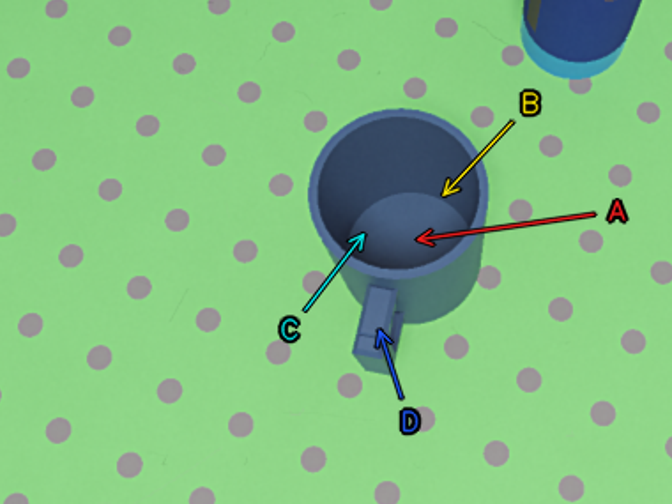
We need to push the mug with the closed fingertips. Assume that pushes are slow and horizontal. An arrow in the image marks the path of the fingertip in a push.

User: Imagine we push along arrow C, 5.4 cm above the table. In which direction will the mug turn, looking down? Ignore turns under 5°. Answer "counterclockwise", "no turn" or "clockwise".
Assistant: clockwise
